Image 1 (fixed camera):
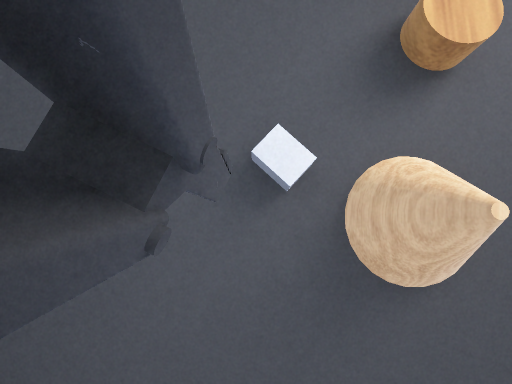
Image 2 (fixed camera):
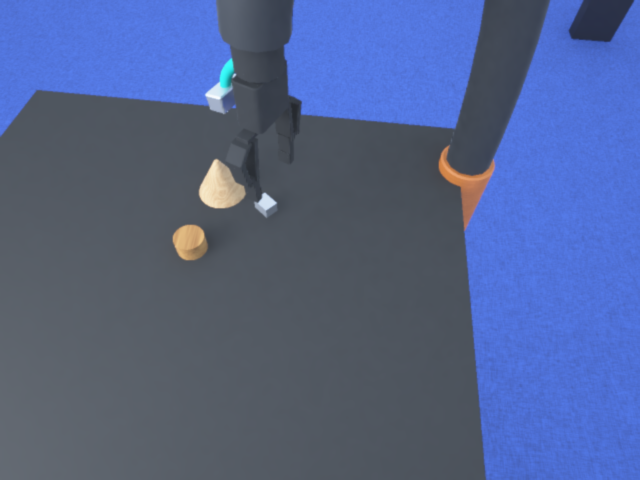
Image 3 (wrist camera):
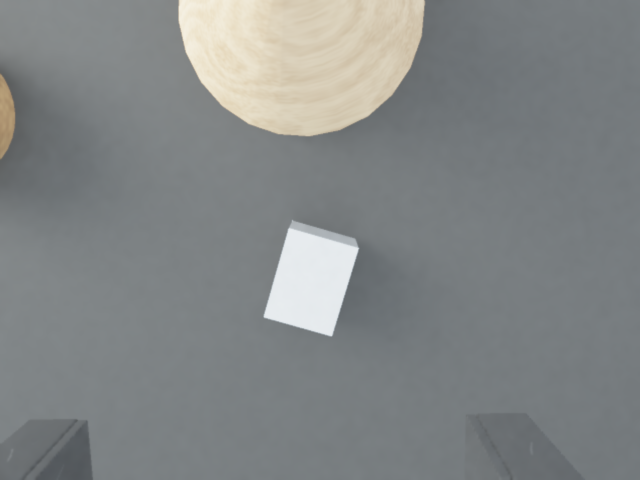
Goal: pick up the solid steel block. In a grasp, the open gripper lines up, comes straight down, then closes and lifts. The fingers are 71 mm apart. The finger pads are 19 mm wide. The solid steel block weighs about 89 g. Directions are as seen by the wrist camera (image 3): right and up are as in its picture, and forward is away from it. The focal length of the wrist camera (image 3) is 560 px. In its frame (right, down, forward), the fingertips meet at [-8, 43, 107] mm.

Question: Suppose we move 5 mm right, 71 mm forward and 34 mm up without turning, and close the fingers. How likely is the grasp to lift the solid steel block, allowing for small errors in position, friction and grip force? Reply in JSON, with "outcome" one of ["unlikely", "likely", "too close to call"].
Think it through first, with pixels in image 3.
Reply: Open fingertips: [198, 269] and [422, 265]
Their height above the table: 10 mm
Way in: clear.
The fingers overlap it by 8 mm from their tips.
Width at the pads: 27 mm
Once gripped, the pads press on it head-on.
Weight: about 89 g
Center of mass: [311, 276], 4 mm horizontally from the middle of where it's gripped
The pads can hold that.
Answer: {"outcome": "likely"}
